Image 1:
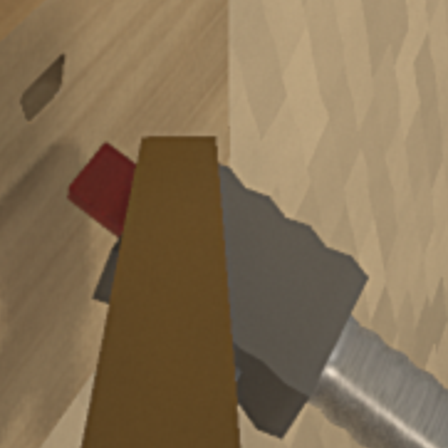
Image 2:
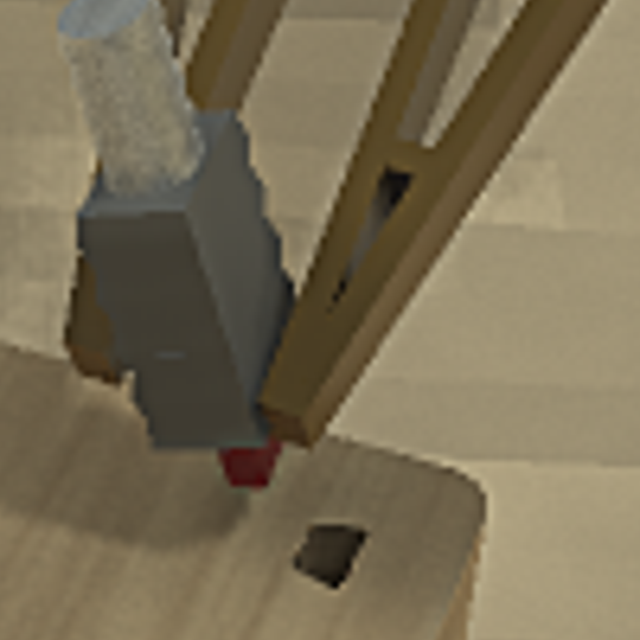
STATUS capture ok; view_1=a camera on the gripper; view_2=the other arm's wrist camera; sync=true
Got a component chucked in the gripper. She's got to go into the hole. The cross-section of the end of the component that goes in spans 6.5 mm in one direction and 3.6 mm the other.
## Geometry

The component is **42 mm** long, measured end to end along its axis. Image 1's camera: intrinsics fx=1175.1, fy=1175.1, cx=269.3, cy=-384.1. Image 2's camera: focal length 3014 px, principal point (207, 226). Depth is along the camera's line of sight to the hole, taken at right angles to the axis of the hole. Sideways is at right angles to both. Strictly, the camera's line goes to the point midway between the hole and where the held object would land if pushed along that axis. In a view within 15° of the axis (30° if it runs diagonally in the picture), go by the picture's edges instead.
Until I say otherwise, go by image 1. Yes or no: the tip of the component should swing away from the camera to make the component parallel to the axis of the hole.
Yes
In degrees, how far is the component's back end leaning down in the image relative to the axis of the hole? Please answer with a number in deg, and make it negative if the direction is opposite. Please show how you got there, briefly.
Tip at (84, 172)
30 mm back along its center line: (336, 363)
If it were straight, that would be at (354, 298)
The difference has a component of 71.8 px down in the image
At about 12.31 px/mm, that's 71.8 / 12.31 = 5.8 mm
Its back end leans asin(5.8 / 30) = 11° that way, so its tip points up in the image
Answer: 11
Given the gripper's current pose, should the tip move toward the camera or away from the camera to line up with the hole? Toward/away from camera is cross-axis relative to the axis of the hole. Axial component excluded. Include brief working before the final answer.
Image 1: tip at (84, 172), hole at (44, 90)
Image 2: tip at (255, 464), hole at (327, 550)
Let g be the gap along the axis, d the offset away from image 1's camera, and s the offset downward in image 1
s ≈ 5.4 mm
In image 1 it looks 7.0 mm out along the axis: 0.87 g + 0.49 d - 0.01 s = 7.0
In image 2 it looks -6.4 mm across the axis (right is positive): -0.9 d - 0.43 s = -6.4
Solving: g = 5.6 mm, d = 4.5 mm
Answer: Toward
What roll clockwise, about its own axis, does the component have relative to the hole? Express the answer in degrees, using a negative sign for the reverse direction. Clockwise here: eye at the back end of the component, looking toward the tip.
-3
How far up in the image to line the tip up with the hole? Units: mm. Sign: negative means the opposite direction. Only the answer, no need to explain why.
5.4
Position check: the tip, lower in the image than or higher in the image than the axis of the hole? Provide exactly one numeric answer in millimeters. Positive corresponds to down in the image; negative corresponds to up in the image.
5.4
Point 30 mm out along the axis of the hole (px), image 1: (307, 205)
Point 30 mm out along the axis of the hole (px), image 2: (362, 256)
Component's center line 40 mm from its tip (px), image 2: (113, 36)
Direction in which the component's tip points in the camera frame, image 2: [0.26, 0.81, 0.52]
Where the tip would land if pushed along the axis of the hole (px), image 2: (250, 515)
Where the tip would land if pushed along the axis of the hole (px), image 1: (40, 151)
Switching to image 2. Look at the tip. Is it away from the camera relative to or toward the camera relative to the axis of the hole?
Away
